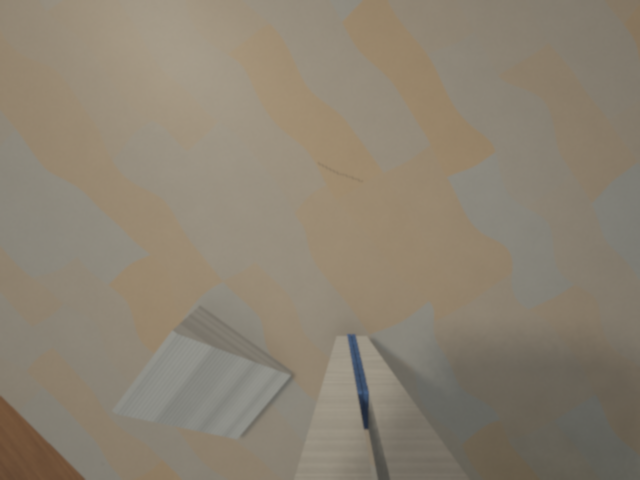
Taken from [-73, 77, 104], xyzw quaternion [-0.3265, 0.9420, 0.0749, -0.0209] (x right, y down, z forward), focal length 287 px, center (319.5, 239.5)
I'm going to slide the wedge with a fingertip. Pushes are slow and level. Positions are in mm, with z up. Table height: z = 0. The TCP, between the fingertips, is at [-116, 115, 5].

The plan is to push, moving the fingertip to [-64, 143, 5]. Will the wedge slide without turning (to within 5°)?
No.
